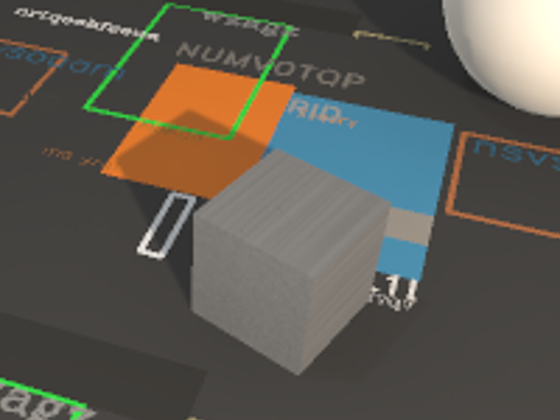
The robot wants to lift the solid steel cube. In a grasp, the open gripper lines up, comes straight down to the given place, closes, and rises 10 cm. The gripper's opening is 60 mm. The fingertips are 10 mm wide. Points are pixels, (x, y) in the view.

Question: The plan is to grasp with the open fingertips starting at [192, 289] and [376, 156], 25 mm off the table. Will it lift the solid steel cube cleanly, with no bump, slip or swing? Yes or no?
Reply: Yes
